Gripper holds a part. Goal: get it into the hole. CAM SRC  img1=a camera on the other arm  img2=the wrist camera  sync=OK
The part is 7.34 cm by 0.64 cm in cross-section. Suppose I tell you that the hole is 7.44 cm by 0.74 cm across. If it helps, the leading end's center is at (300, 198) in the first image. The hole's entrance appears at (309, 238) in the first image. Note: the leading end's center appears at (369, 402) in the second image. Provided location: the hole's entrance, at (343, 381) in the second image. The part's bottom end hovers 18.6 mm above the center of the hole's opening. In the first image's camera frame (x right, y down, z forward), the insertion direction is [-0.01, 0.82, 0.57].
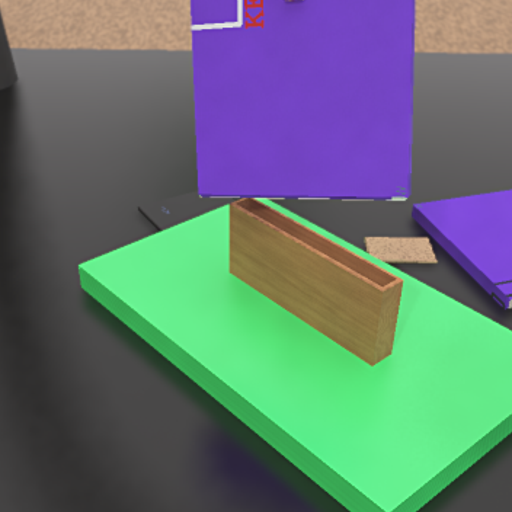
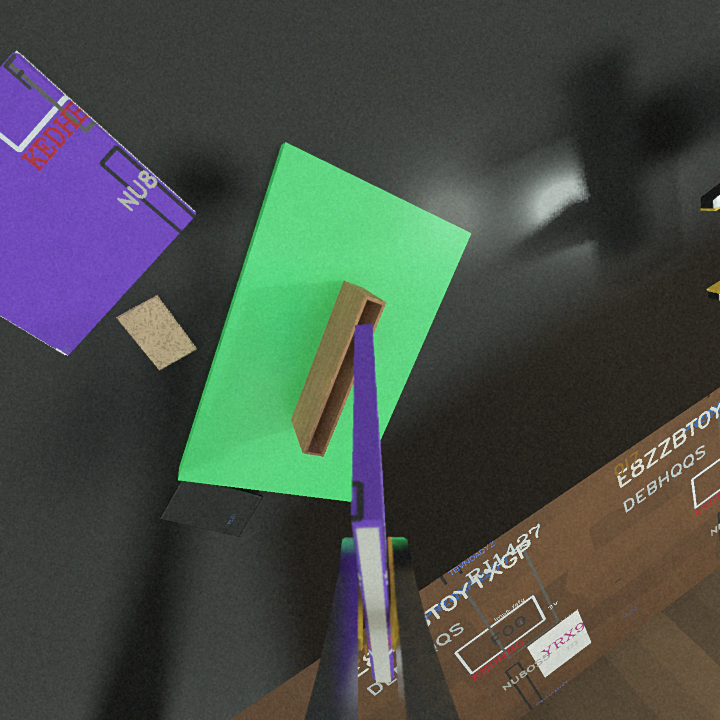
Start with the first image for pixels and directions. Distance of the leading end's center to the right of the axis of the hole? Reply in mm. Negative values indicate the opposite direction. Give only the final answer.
-4
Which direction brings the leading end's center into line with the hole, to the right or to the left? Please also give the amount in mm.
Right, 4 mm
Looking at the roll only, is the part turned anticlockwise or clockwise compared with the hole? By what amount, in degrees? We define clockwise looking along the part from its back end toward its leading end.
Anticlockwise, 29°
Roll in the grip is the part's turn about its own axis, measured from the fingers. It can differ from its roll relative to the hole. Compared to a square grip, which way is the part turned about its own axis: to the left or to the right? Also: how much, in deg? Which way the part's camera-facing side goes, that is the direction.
Right, 5°
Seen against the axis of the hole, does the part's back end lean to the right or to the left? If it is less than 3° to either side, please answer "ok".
Left
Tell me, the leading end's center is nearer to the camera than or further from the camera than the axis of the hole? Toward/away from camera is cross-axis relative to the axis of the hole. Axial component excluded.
Nearer
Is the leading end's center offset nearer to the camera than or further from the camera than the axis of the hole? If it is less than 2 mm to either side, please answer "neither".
Nearer
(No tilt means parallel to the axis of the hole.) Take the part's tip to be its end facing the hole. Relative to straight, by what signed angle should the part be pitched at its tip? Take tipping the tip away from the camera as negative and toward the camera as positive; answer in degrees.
-21°
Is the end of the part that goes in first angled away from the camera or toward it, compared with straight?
toward
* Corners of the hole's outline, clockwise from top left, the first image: (235, 203), (249, 197), (397, 278), (382, 287)
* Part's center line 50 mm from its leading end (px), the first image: (298, 45)
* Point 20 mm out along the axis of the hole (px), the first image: (313, 188)
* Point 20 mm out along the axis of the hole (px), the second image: (357, 400)
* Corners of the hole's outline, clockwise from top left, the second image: (367, 299), (382, 305), (321, 454), (307, 451)
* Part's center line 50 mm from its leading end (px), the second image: (373, 504)
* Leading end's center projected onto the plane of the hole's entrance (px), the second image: (356, 384)
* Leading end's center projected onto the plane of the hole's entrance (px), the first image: (297, 244)
